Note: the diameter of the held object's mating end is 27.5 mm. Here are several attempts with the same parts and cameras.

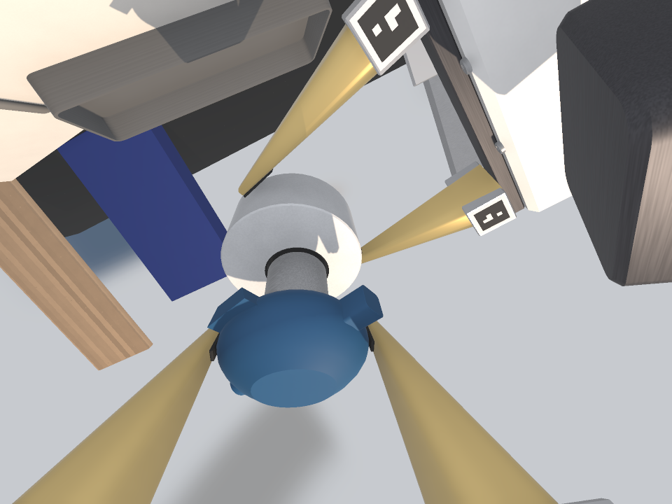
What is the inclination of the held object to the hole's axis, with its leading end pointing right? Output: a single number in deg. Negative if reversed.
0
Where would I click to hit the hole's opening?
x=297, y=272
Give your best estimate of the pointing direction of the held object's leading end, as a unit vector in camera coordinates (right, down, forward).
[-0.10, -0.63, 0.77]
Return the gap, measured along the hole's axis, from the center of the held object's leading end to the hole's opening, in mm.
0.5 mm

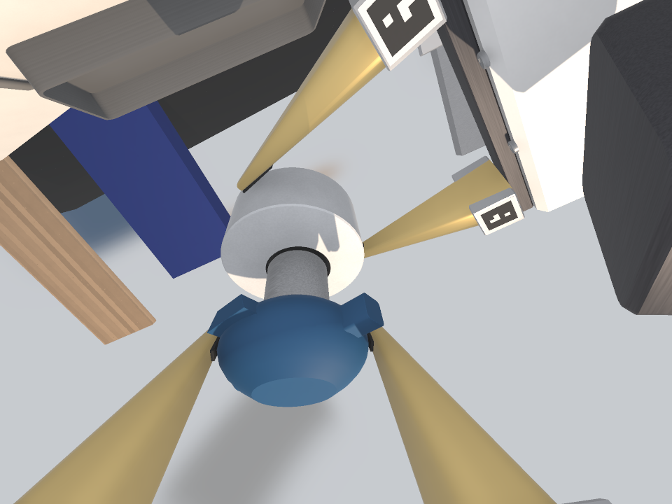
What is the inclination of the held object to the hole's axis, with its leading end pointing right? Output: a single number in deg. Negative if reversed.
0
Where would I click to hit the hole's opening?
x=298, y=269
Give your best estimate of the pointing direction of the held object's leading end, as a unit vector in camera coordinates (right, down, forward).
[-0.09, -0.70, 0.71]
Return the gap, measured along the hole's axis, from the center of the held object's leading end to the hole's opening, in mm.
0.2 mm

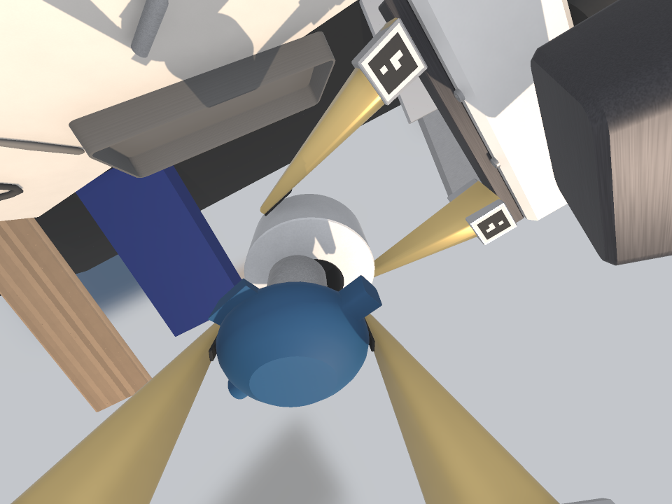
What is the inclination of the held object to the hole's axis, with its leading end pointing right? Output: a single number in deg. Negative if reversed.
0
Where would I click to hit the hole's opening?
x=314, y=283
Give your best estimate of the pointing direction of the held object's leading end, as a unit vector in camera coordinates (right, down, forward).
[-0.10, -0.53, 0.84]
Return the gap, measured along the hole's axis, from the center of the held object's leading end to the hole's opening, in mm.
1.9 mm

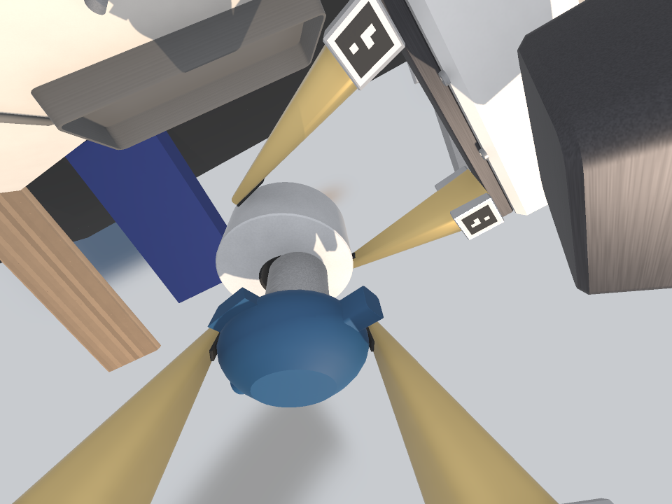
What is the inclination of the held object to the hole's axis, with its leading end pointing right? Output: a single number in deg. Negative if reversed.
0
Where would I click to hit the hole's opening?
x=290, y=278
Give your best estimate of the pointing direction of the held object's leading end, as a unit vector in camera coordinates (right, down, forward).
[-0.09, -0.63, 0.77]
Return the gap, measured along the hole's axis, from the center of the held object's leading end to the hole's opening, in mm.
1.5 mm

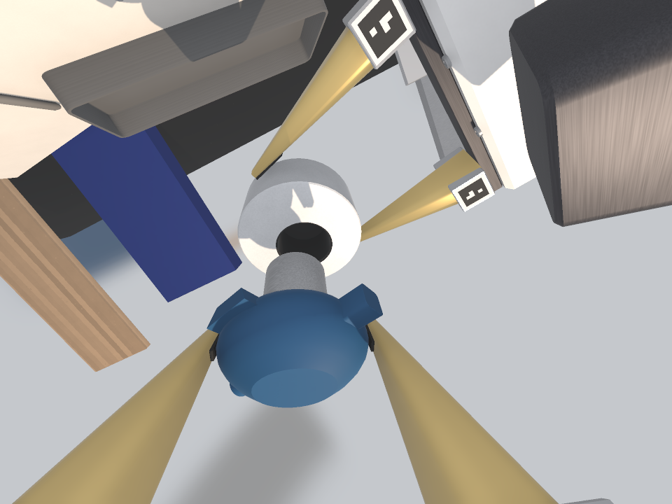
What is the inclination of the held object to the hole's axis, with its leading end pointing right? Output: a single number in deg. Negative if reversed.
0
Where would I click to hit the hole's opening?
x=304, y=246
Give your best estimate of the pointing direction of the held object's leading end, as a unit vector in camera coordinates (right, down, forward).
[-0.12, -0.63, 0.77]
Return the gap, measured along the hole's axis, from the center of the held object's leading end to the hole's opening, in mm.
20.7 mm

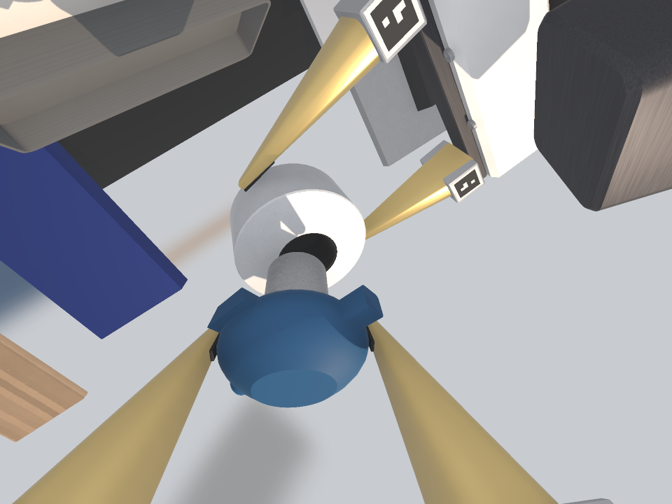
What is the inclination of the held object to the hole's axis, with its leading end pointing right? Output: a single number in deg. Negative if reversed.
14
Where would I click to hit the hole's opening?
x=308, y=258
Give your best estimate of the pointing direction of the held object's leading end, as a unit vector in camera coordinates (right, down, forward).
[-0.10, -0.63, 0.77]
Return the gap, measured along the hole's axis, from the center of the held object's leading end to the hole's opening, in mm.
5.5 mm

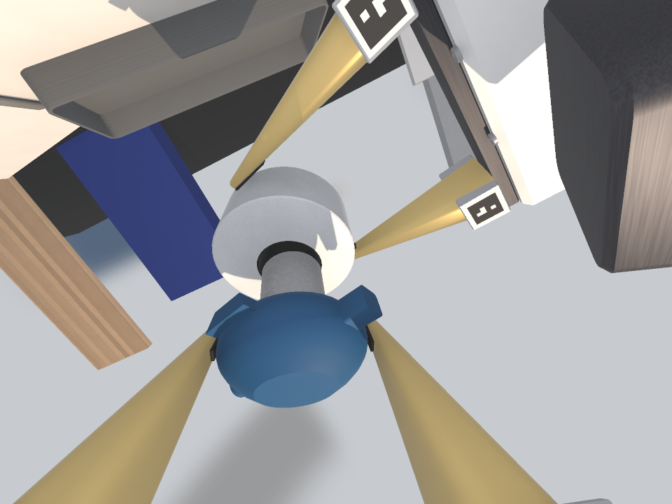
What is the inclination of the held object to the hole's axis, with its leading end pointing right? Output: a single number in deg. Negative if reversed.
-4
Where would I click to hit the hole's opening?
x=289, y=266
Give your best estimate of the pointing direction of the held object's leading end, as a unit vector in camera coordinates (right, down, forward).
[-0.16, -0.66, 0.74]
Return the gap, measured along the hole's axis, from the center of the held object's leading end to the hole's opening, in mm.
1.9 mm

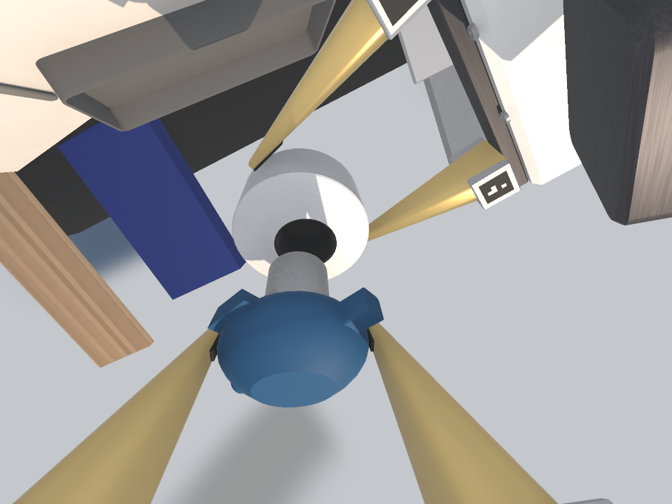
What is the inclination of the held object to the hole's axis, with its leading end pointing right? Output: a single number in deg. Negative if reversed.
1
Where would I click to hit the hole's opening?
x=305, y=245
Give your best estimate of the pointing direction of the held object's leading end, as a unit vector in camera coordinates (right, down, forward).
[-0.09, -0.65, 0.76]
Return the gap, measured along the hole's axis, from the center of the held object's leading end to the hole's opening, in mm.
10.6 mm
